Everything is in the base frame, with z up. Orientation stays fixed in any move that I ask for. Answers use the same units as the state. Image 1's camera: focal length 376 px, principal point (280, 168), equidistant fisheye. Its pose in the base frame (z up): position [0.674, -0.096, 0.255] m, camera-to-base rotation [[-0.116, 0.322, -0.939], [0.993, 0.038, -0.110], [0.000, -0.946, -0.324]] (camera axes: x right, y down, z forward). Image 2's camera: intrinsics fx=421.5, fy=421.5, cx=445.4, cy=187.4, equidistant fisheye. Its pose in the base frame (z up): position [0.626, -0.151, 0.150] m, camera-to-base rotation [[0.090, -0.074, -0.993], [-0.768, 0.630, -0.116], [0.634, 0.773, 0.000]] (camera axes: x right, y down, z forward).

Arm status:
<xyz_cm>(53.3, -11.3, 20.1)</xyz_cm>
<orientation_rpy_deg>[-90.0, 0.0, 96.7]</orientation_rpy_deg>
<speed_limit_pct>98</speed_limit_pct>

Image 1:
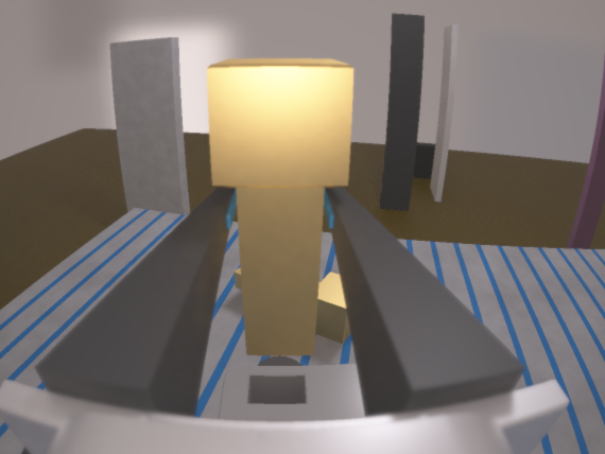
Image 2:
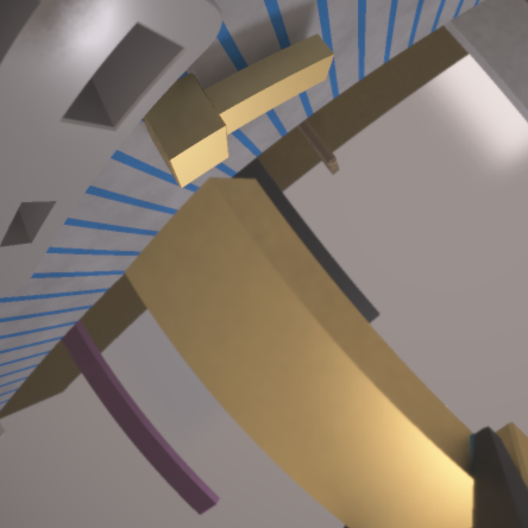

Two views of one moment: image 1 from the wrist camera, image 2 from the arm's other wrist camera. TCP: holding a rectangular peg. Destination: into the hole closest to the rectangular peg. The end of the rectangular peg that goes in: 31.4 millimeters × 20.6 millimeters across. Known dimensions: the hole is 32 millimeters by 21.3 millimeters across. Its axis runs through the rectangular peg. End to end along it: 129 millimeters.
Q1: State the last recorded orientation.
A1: [-90.0, 0.0, 96.7]
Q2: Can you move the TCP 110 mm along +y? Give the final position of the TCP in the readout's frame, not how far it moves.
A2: (53.3, -0.3, 20.1)
